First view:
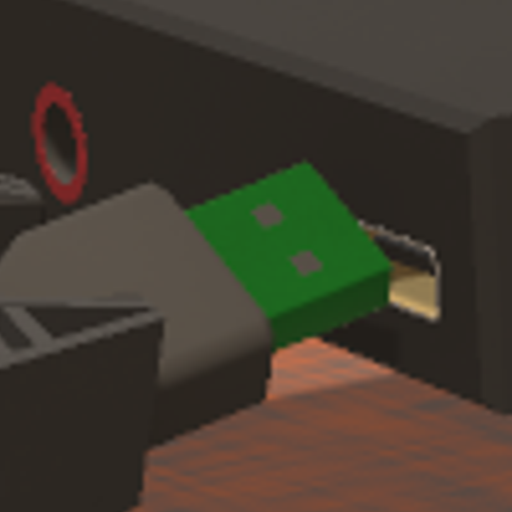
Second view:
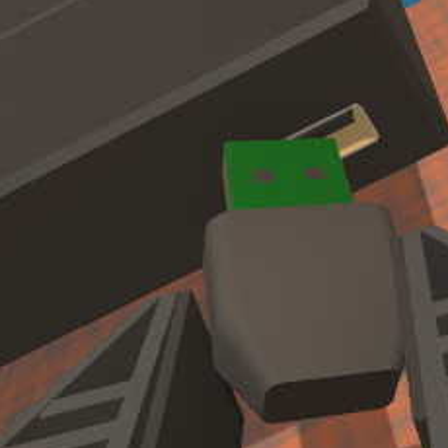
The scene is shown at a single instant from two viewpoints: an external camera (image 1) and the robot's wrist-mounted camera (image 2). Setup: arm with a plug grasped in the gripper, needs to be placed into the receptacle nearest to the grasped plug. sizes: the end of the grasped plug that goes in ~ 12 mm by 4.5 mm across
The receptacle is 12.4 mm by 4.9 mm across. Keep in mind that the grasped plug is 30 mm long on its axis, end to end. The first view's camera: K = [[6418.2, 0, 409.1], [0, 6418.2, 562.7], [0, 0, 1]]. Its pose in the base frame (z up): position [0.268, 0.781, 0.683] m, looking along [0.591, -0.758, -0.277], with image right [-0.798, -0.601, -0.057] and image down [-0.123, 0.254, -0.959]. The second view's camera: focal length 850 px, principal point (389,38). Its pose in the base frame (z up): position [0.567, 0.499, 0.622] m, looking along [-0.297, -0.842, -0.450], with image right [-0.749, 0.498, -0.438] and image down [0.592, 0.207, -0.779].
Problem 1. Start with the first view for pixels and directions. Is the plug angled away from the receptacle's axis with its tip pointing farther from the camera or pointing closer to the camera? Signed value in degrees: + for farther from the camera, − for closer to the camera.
-1.1

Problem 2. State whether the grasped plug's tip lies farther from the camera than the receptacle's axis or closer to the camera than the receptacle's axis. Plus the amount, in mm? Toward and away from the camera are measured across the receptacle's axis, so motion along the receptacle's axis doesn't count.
farther, 3.0 mm

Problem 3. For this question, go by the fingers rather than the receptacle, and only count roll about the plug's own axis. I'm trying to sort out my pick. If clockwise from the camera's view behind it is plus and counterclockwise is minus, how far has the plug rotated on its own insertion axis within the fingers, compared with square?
22.6°

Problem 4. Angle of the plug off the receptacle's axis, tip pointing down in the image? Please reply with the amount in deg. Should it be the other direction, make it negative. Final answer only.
-11.1

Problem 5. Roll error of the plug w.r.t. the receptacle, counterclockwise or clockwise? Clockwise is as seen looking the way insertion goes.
clockwise

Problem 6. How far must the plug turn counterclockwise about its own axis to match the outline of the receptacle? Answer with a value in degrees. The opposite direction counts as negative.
+34.4

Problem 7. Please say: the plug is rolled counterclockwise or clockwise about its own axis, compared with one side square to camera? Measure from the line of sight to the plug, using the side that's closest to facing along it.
counterclockwise
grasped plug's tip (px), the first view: (349,232)
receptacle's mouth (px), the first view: (395,270)
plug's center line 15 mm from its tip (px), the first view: (176,303)
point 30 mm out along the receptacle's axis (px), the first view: (27,337)
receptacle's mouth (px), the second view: (318,146)
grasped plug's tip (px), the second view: (278,153)
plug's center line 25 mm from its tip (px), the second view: (321,348)
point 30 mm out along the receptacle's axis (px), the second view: (343,350)
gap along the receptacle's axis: 1.7 mm
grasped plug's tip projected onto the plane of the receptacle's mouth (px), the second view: (278,145)
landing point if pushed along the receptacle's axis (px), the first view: (369,229)
